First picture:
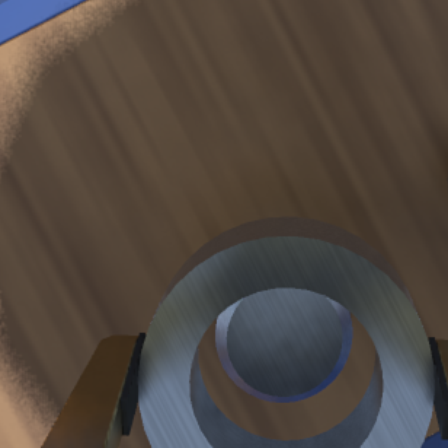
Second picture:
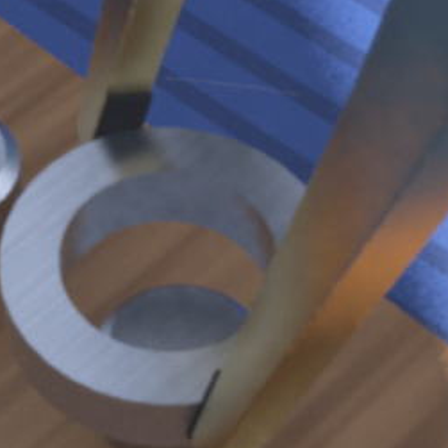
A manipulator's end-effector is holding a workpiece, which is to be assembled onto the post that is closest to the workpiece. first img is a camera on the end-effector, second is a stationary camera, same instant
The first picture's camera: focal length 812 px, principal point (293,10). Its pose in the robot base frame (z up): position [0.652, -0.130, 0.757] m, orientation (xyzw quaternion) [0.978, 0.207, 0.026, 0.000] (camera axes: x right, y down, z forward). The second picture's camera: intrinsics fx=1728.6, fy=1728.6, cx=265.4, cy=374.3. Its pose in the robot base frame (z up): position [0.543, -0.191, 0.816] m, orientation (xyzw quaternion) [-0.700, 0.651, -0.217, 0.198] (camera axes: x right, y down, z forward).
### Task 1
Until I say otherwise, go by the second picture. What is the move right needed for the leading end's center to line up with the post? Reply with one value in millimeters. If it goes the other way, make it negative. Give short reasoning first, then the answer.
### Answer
Leading end at (167,306), post at (180,343)
Gap along the axis ≈ 9.6 mm
Pushed straight on, it lands at (167,347)
Its miss has a component of 13.0 px left
Scale that way ≈ 7.21 px/mm
Offset = 13.0 / 7.21 = 1.8 mm
=> 1.8

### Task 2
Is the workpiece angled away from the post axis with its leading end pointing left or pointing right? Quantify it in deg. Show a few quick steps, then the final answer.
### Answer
Leading end at (167,306)
10 mm back along its center line: (168,263)
If it were straight, that would be at (167,260)
The difference has a component of 1.3 px right
At about 7.75 px/mm, that's 1.3 / 7.75 = 0.2 mm
Its back end leans asin(0.2 / 10) = 1° that way, so its leading end points left
=> Left, 1°

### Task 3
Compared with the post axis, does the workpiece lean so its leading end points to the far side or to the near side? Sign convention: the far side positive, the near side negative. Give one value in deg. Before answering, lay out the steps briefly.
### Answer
If it were straight, the workpiece would be seen about 36° from end-on
It's seen about 34° from end-on
Its back end leans 36 - 34 = 2° to the near side, so its leading end points to the far side
=> 2
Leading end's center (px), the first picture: (286,352)
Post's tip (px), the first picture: (284,339)
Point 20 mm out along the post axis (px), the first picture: (290,395)
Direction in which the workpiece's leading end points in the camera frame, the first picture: [0.00, -0.01, 1.00]
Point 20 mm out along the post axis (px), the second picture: (181,254)
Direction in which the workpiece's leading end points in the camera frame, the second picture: [-0.06, 0.52, 0.85]
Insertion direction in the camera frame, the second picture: [-0.05, 0.56, 0.83]
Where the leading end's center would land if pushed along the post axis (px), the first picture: (284,327)

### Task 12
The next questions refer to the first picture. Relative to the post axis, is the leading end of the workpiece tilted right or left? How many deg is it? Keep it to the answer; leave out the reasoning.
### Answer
Right, 3°
